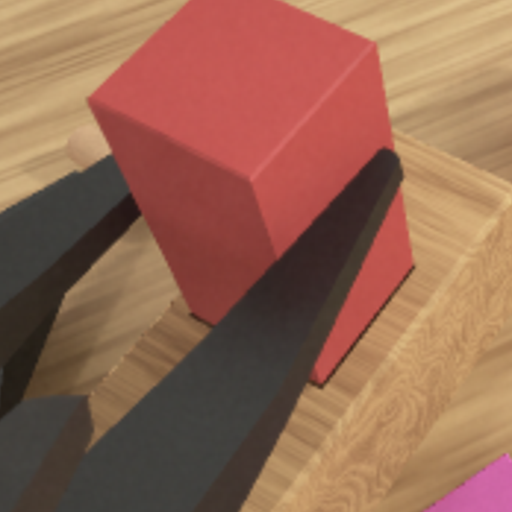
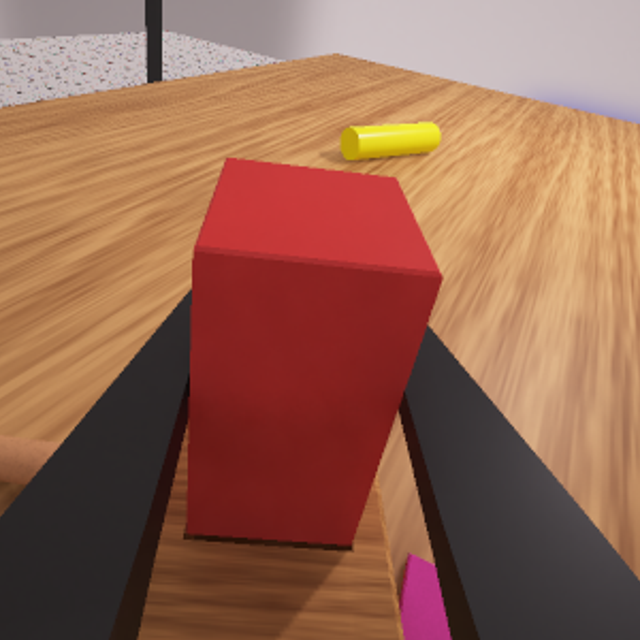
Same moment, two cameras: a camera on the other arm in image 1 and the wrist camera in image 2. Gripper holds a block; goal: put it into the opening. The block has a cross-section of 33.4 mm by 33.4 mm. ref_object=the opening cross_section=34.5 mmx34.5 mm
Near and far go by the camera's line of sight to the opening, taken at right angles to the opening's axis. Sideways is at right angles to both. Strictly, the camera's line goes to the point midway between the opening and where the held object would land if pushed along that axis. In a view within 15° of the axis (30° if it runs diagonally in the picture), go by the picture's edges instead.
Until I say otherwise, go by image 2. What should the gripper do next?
It's lined up and straight, so push it straight in.
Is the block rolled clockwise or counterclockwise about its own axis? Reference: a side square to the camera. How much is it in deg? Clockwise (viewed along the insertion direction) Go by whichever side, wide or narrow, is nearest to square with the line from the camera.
counterclockwise, 6°
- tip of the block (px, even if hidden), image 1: x=304, y=289
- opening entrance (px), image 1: x=303, y=290
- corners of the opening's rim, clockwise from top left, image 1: x=287, y=200, x=417, y=265, x=321, y=390, x=187, y=315
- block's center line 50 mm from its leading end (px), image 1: x=255, y=138
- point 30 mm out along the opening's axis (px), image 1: x=276, y=207
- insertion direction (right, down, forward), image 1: [0.02, 0.54, 0.84]
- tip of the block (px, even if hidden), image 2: x=272, y=465
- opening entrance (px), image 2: x=272, y=466
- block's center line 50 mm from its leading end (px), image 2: x=301, y=292
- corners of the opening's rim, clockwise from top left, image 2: x=210, y=400, x=340, y=412, x=353, y=552, x=182, y=539
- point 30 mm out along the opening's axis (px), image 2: x=288, y=374
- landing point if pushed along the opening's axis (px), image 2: x=272, y=465
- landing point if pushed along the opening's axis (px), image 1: x=304, y=289
